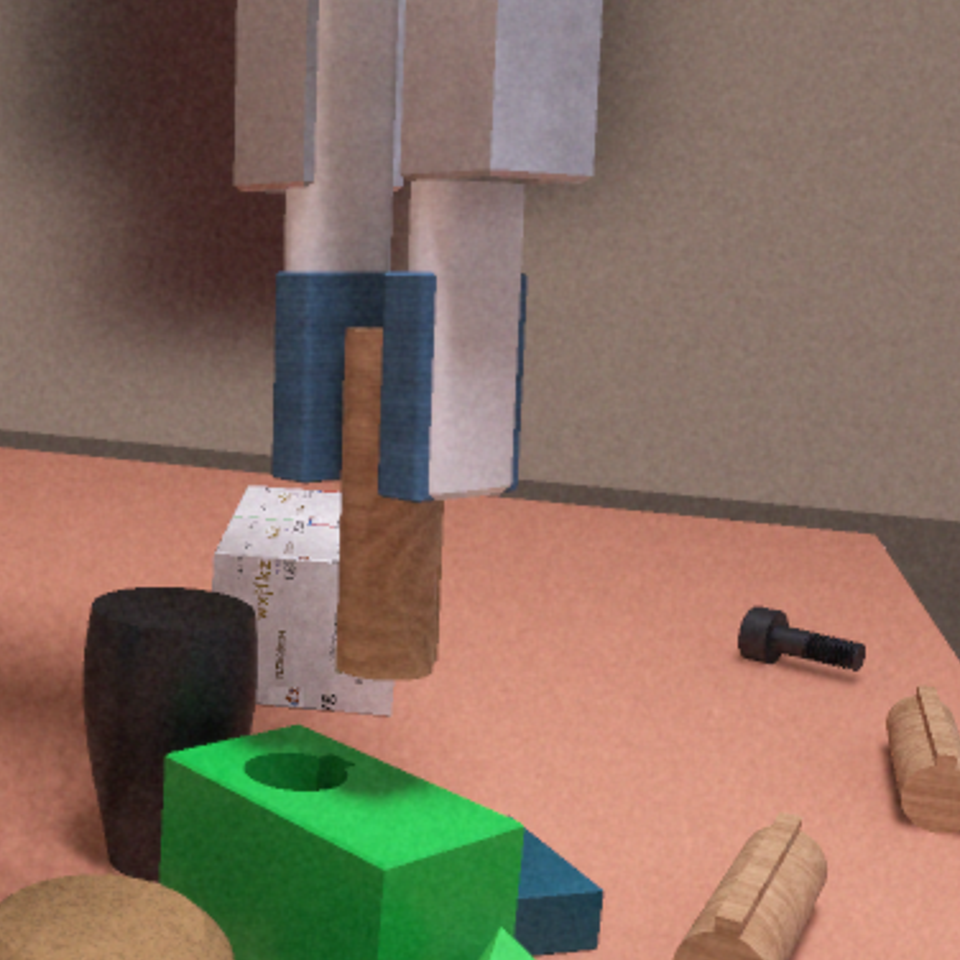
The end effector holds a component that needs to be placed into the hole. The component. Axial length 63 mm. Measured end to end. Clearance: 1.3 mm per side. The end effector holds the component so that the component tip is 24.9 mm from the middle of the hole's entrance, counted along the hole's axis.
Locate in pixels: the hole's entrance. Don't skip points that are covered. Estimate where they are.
(295, 771)
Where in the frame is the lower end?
(384, 668)
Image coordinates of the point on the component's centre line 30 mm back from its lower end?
(389, 509)
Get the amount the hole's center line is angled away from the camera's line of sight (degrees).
69°
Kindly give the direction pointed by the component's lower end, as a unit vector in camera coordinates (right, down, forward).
[-0.01, 0.99, 0.16]
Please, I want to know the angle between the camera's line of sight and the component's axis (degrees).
75°
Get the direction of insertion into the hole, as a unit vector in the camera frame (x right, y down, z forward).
[-0.04, 0.98, 0.20]
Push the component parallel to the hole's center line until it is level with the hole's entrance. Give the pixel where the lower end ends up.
(374, 793)
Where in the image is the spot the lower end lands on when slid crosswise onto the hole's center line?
(303, 649)
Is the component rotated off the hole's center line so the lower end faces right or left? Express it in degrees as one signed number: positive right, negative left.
+2
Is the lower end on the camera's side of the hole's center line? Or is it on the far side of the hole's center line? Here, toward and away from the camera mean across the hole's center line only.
camera's side
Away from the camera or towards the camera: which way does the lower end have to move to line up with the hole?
away
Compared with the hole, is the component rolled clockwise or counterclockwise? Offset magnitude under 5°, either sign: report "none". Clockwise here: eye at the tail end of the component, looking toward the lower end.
none
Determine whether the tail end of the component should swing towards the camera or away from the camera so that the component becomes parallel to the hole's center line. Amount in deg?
towards, 2°
